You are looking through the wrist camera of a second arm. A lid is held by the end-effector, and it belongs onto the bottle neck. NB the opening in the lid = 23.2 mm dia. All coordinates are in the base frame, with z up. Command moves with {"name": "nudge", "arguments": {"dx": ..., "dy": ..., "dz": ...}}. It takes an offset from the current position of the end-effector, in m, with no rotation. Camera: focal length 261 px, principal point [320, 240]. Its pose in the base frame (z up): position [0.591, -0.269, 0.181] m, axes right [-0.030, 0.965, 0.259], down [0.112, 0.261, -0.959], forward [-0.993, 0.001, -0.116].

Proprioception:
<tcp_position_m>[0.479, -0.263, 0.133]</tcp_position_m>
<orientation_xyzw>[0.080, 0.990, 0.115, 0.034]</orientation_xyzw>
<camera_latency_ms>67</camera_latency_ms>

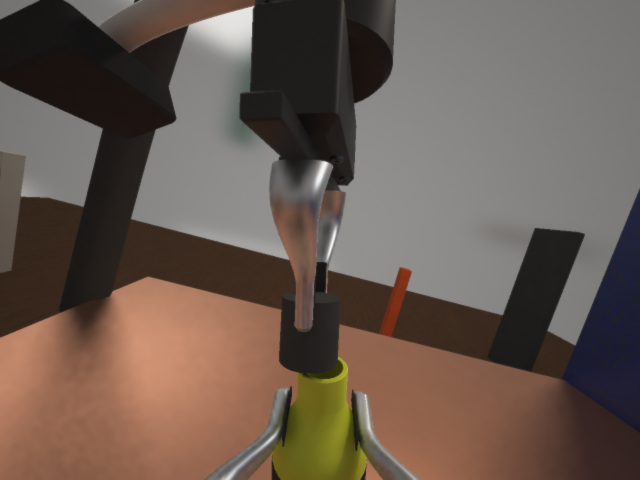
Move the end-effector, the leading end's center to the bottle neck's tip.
{"name": "nudge", "arguments": {"dx": 0.001, "dy": 0.007, "dz": 0.000}}
